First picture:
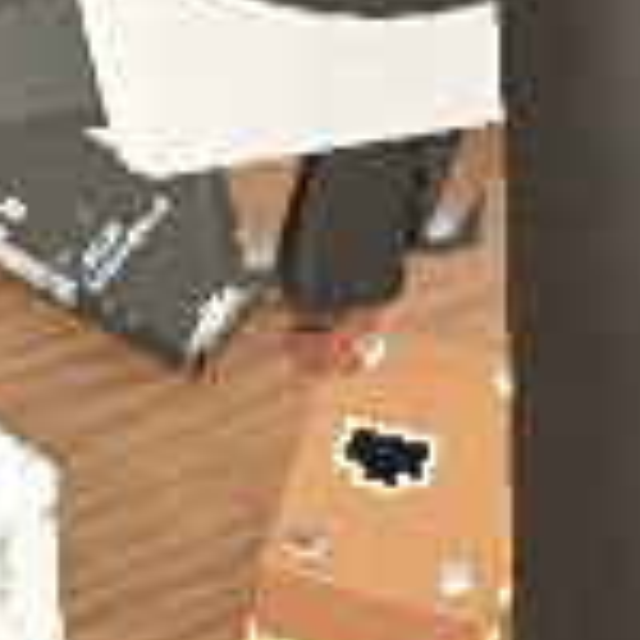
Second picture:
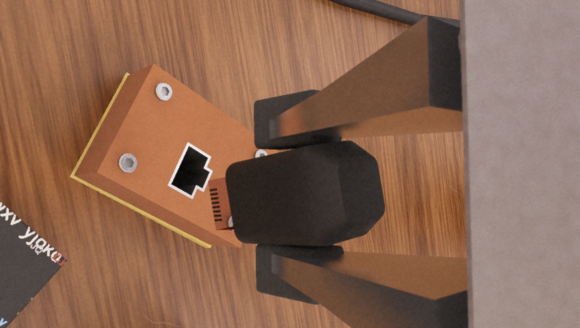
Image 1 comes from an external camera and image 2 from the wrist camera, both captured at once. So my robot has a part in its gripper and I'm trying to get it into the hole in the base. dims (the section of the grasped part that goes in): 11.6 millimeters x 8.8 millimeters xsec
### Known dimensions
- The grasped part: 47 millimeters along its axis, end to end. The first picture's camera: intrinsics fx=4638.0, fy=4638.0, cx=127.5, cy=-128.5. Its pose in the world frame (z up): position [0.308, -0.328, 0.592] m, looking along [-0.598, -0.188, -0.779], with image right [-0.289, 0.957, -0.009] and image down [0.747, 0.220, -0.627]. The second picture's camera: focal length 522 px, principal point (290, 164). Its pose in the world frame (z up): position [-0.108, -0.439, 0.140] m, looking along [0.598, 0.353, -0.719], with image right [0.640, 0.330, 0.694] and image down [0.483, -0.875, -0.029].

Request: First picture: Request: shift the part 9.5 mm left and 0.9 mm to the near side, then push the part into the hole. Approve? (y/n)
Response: No. That move goes the wrong way. Swing the part's rear end 5.3° to the near side, pivoting on its tip. Roll it 35.6° clockwise, as seen from its rear end. Move the part 9.5 mm right and 0.9 mm to the near side. Then guide it straight in.
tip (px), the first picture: (328, 350)
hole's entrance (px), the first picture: (386, 452)
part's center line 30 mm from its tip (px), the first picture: (342, 202)
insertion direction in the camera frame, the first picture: [-0.01, 0.68, 0.73]
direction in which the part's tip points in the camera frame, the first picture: [-0.04, 0.74, 0.67]
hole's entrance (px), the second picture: (190, 170)
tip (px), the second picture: (223, 202)
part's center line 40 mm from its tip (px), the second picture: (333, 191)
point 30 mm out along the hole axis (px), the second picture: (255, 163)
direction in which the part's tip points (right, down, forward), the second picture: [-0.58, 0.11, 0.81]
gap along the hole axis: 21.9 mm
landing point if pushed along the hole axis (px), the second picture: (178, 203)
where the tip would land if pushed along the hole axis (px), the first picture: (321, 441)
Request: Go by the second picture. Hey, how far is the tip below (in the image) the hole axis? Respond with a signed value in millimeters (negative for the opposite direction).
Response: 8.6
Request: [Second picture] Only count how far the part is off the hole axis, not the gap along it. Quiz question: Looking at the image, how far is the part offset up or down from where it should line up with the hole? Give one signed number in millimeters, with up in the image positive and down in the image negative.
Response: -8.6 mm
